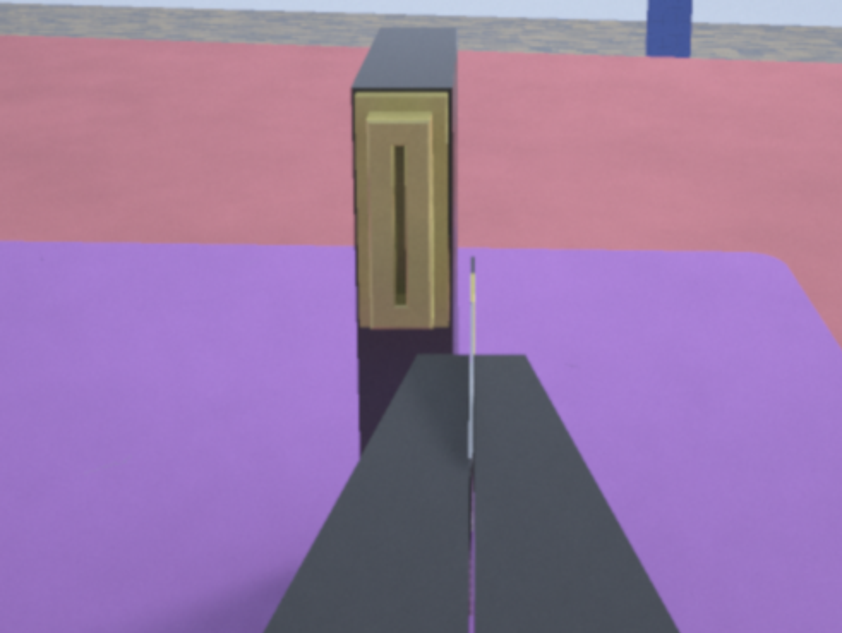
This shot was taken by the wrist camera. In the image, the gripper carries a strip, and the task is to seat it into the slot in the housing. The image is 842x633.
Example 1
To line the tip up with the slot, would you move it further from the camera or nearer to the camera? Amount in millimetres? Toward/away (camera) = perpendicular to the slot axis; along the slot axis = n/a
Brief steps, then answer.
Tip at [473, 324], slot at [399, 227]
Gap along the axis ≈ 2.1 mm
Pushed straight in, it lands at [473, 317]
Its miss has a component of 84.1 px further from the camera
Scale that way ≈ 6.96 px/mm
Offset = 84.1 / 6.96 = 12.1 mm
=> Nearer, 12.1 mm
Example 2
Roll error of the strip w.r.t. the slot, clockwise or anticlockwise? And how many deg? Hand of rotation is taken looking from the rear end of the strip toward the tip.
0°
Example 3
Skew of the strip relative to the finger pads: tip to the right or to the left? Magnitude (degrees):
0°
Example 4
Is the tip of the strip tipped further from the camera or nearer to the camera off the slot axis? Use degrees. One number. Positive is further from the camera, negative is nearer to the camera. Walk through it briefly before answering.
If it were straight, the strip would be seen about 26° from end-on
It's seen about 37° from end-on
Its rear end leans 37 - 26 = 11° further from the camera, so its tip points nearer to the camera
=> -11
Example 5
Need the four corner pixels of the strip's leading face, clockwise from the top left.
[471, 258], [474, 258], [474, 386], [471, 386]
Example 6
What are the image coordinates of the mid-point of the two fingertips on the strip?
[471, 384]
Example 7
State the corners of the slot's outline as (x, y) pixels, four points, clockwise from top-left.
[393, 146], [404, 146], [406, 305], [395, 305]
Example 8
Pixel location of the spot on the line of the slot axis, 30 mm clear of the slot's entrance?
[380, 331]
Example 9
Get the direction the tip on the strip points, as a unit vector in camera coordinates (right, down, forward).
[0.01, -0.37, 0.93]
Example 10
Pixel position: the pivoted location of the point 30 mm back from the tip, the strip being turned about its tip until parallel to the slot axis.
[473, 454]
